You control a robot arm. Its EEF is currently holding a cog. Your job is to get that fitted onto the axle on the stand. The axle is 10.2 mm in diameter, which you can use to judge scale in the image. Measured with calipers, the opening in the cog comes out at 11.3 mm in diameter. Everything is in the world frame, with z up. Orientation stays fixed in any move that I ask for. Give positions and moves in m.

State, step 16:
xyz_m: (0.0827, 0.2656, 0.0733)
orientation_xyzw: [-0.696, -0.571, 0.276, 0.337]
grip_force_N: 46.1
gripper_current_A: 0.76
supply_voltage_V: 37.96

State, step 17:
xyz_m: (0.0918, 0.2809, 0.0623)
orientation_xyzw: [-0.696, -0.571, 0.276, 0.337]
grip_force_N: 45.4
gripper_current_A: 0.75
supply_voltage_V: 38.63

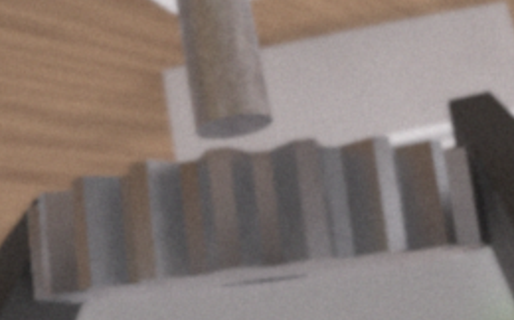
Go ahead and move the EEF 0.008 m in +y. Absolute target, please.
(0.0918, 0.2889, 0.0623)
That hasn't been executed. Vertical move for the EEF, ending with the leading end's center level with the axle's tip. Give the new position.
(0.0918, 0.2809, 0.0525)
